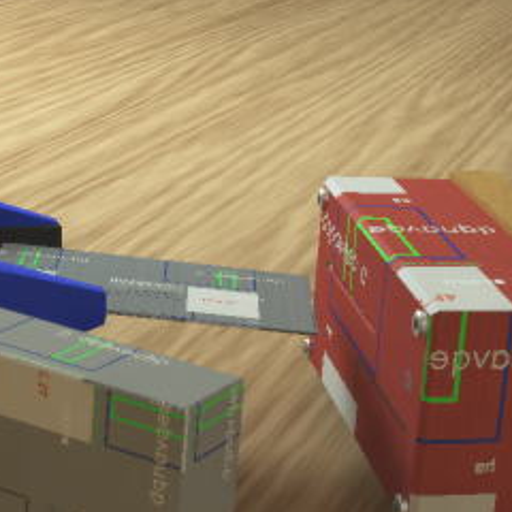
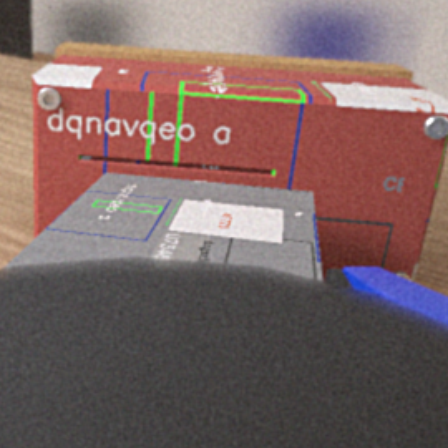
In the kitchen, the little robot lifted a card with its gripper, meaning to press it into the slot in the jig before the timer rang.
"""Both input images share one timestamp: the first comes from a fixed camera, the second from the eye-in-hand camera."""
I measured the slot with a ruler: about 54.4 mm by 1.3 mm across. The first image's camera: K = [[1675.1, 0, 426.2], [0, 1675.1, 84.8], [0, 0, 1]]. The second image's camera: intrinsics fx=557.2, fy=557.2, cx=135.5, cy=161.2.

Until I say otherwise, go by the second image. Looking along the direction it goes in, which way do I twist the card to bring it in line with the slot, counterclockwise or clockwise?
Twist it 3.0° clockwise.
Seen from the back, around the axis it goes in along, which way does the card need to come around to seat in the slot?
Clockwise
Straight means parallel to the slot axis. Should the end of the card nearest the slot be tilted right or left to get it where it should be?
left
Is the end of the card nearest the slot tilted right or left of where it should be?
right
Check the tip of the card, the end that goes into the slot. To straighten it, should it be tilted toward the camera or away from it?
Toward the camera
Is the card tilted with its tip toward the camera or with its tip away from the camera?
It's tilted 3.8° with its tip away from the camera.
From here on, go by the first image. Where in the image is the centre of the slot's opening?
(349, 294)
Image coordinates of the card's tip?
(313, 304)
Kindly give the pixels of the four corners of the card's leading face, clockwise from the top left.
(309, 277), (319, 331), (318, 334), (309, 280)
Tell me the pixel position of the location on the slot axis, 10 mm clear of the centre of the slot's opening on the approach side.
(314, 294)
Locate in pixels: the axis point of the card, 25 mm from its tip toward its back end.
(221, 294)
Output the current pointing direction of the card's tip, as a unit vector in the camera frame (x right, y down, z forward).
[0.98, 0.13, 0.14]
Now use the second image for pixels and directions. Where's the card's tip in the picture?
(204, 183)
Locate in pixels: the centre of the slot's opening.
(175, 165)
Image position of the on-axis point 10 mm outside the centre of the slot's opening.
(174, 178)
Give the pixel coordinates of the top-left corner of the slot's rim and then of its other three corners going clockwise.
(84, 156), (269, 170), (268, 175), (84, 160)
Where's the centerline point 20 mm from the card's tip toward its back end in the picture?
(192, 209)
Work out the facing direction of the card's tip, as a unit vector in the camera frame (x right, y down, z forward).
[0.26, -0.27, 0.93]
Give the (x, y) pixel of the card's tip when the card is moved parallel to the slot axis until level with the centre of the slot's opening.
(203, 167)
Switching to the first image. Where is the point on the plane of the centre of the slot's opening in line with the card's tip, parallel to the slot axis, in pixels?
(356, 304)
